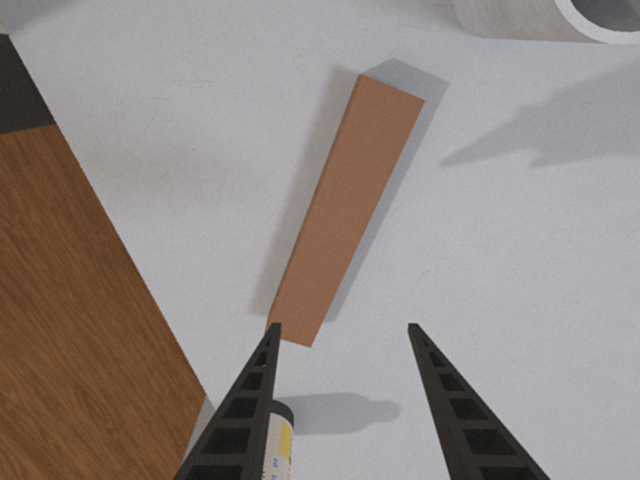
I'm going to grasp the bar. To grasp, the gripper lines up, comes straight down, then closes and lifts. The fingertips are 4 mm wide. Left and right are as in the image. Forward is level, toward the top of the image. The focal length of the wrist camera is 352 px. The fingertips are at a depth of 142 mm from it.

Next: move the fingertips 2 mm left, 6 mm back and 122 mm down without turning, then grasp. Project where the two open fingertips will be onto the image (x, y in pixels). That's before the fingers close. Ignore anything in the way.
(296, 223) and (367, 224)

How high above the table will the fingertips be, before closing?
5 mm

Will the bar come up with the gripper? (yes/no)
yes
